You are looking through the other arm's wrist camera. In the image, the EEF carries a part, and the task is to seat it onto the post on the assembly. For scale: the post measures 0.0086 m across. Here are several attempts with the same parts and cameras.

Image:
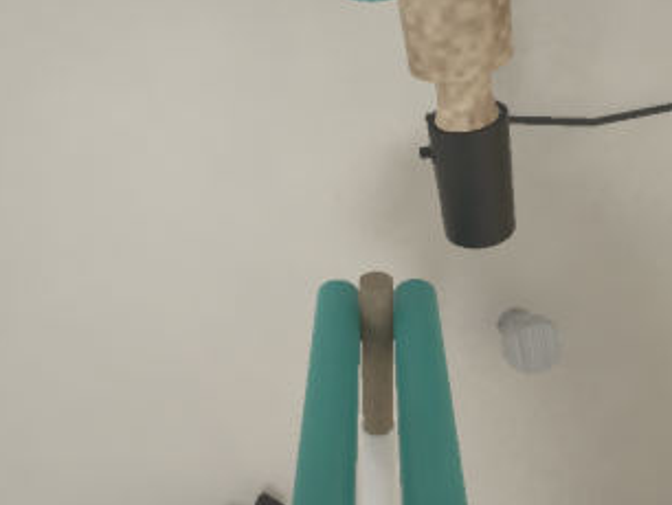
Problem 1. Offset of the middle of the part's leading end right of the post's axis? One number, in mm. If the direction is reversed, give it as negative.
24.9
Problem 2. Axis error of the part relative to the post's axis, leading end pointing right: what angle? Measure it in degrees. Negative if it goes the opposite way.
10

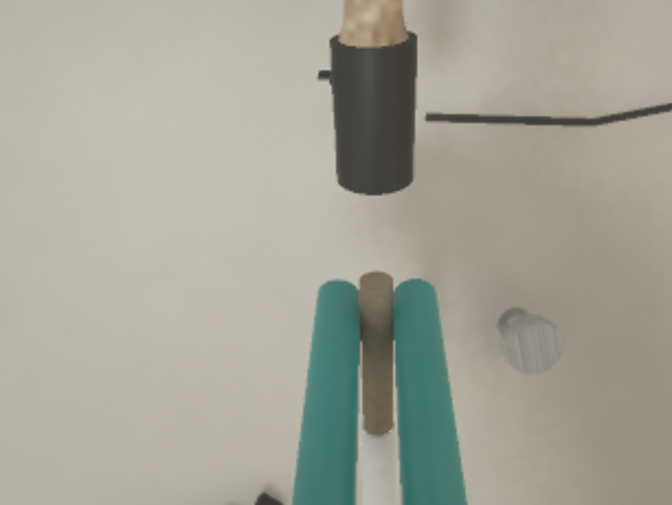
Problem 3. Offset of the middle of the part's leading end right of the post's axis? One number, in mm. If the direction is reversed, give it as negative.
0.0
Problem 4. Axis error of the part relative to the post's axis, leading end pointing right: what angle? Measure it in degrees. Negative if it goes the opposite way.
0

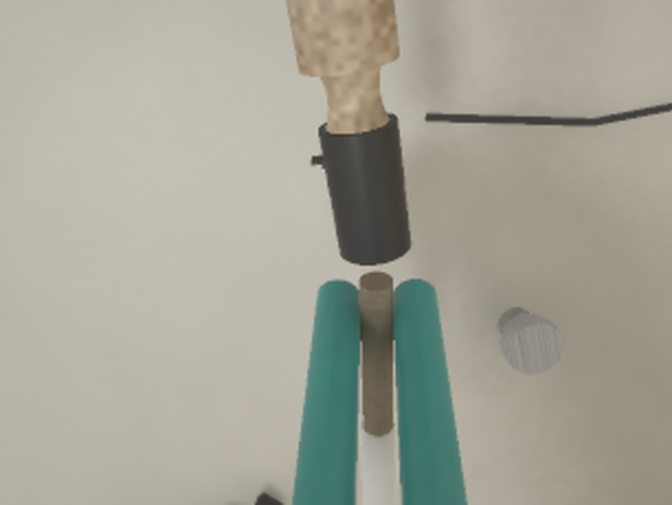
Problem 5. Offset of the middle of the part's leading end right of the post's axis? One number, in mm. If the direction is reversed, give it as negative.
-0.1
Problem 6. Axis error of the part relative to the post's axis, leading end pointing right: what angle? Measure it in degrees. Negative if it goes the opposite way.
7

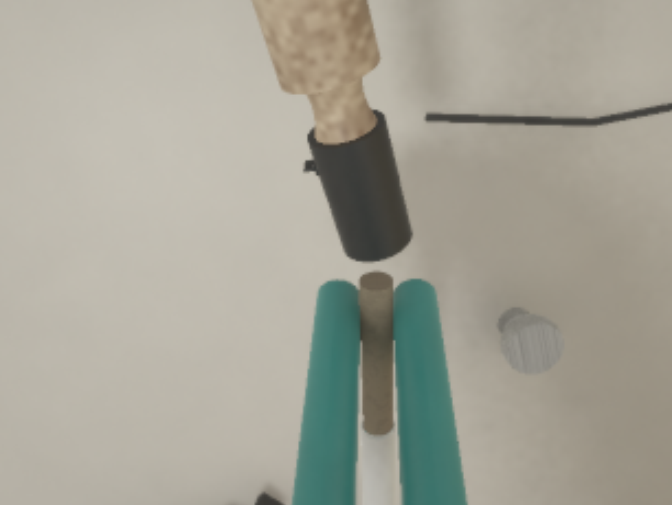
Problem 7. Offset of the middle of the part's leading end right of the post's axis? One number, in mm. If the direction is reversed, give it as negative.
0.4
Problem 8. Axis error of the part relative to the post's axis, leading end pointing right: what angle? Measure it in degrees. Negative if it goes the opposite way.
12

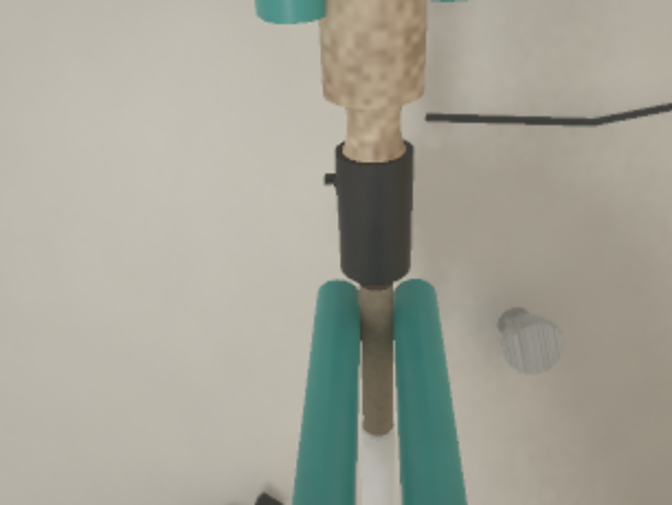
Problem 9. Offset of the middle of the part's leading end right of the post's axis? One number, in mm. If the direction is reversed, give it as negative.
-0.1
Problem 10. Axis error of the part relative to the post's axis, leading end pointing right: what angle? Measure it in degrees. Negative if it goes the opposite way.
0

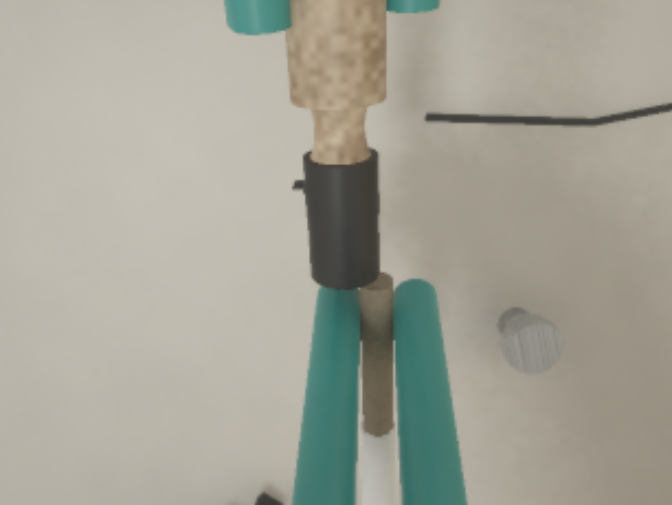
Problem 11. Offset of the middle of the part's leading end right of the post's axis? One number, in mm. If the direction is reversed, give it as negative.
-7.7
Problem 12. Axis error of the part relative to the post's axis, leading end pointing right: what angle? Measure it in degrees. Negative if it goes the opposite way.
0

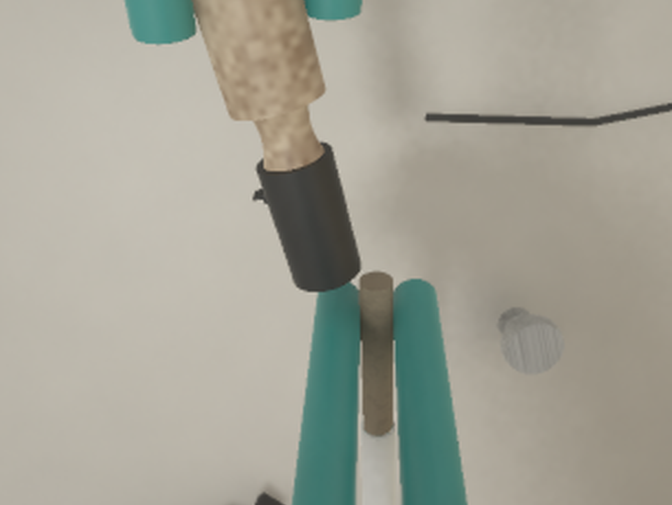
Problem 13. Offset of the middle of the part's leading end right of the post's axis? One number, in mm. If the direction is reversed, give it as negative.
-12.0
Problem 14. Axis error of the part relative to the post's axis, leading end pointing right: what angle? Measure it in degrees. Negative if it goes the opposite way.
11

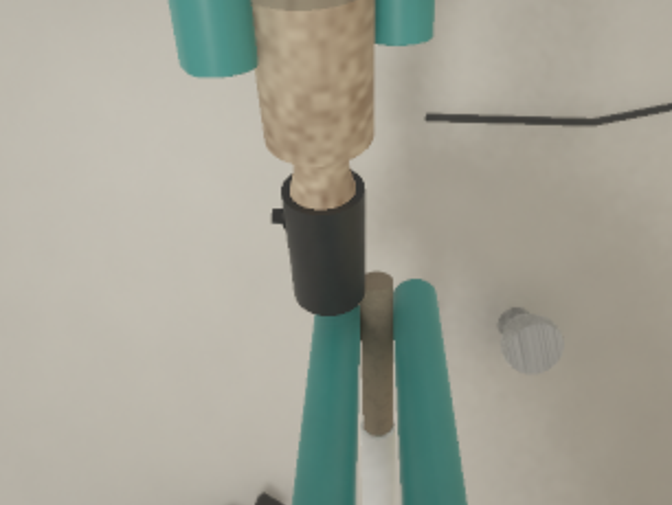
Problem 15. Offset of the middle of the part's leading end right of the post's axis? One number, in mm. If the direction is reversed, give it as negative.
-11.5
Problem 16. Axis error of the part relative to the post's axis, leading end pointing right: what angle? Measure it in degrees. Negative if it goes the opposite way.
0
